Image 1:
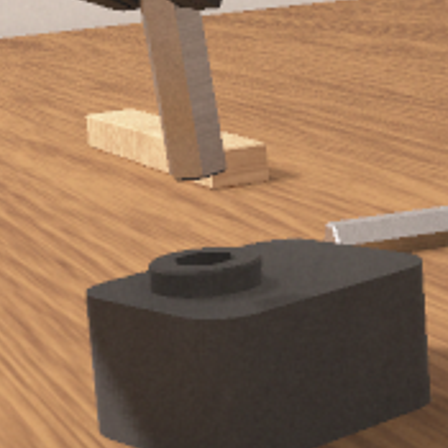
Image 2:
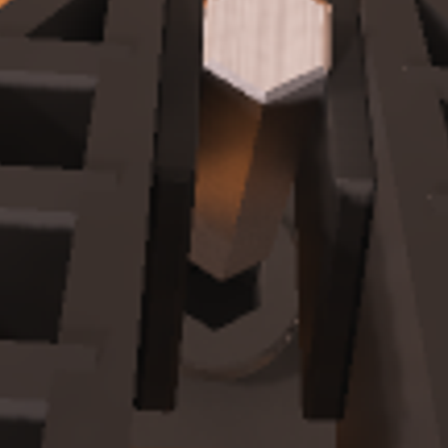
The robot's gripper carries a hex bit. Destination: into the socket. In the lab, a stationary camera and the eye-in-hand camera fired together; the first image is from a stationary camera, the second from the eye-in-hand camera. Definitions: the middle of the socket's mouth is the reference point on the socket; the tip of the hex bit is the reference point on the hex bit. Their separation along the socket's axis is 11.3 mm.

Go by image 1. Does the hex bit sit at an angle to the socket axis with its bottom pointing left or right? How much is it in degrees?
Right, 5°

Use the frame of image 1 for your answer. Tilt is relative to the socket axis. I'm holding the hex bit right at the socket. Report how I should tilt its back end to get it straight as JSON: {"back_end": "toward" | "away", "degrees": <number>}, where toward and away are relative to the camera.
{"back_end": "away", "degrees": 3}

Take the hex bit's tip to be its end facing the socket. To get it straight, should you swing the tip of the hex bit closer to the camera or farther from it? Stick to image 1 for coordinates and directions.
closer
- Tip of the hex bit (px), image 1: [198, 174]
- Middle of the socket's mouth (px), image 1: [204, 258]
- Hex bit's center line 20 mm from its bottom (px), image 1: [172, 23]
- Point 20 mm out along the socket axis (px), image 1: [191, 108]
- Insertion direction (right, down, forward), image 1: [0.09, 0.98, 0.17]
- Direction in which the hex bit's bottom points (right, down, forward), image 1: [0.17, 0.96, 0.23]
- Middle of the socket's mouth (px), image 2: [216, 278]
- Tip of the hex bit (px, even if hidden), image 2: [224, 230]
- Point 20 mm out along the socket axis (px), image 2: [232, 193]
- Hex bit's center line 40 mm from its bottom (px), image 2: [260, 68]
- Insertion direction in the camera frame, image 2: [-0.10, 0.53, 0.85]
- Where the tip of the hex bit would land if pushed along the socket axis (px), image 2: [216, 275]
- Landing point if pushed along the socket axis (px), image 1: [205, 258]
